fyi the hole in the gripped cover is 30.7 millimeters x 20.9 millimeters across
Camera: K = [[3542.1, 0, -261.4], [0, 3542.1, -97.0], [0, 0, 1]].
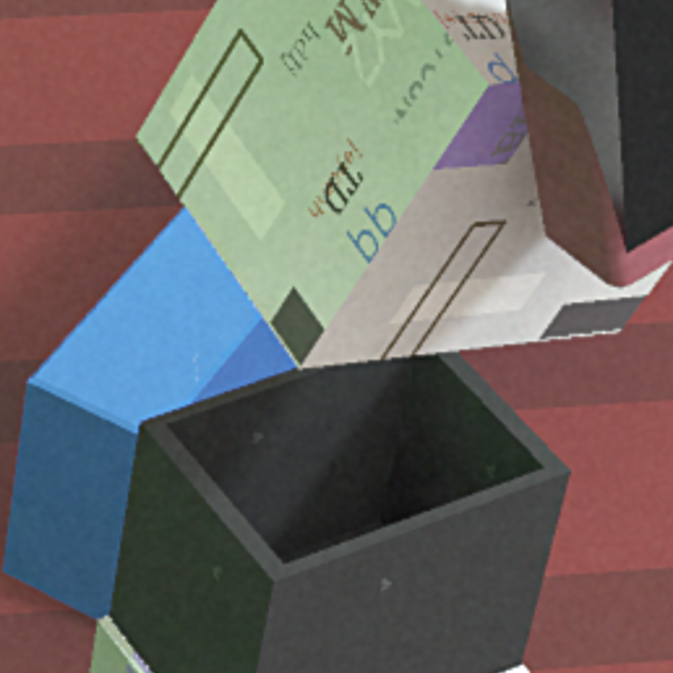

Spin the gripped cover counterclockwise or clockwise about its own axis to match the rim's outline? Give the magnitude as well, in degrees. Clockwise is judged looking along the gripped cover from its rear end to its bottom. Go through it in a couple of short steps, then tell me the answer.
Across its bottom, its midline runs from x=297, y=128 to x=463, y=352
Matched to the rim, that would run from x=297, y=128 to x=463, y=352
So it's rolled about 0°
=> 0 degrees
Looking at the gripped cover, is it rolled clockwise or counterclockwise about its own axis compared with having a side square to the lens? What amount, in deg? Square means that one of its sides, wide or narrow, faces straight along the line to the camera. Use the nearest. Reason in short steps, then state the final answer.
Across its bottom, its midline runs from x=297, y=128 to x=463, y=352
Square to the camera, that would run from x=247, y=151 to x=511, y=324
So it's rolled about 34° clockwise
=> clockwise, 34 degrees
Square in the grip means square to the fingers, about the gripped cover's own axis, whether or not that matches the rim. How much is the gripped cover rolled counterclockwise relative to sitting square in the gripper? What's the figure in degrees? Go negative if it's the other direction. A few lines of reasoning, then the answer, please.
Across its bottom, its midline runs from x=297, y=128 to x=463, y=352
Square in the fingers, that would run from x=307, y=128 to x=453, y=352
So it's rolled about 5° counterclockwise
=> 5
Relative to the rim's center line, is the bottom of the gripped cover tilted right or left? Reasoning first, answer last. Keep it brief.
Bottom at x=378, y=237
20 mm back along its center line: x=500, y=52
If it were straight, that would be at x=419, y=36
The difference has a component of 83.7 px right
At about 13.56 px/mm, that's 83.7 / 13.56 = 6.2 mm
Its rear end leans asin(6.2 / 20) = 18° that way, so its bottom points left
=> left
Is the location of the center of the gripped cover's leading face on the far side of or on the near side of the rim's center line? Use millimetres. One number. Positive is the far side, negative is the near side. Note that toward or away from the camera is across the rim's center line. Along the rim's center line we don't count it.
-2.7
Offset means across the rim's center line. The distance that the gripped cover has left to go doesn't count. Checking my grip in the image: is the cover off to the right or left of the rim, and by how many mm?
Left, 1.5 mm
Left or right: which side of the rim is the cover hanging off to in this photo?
left
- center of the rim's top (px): x=354, y=445
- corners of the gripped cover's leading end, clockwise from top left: x=134, y=138, x=449, y=118, x=618, y=334, x=297, y=371
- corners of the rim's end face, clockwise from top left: x=139, y=421, x=428, y=321, x=571, y=470, x=273, y=581
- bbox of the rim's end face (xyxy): [139, 321, 571, 581]
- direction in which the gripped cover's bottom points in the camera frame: [-0.36, 0.75, 0.56]
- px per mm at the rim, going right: 12.3
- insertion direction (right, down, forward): [-0.05, 0.81, 0.58]
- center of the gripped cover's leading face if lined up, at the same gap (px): x=401, y=219
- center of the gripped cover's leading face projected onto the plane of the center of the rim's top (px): x=332, y=464
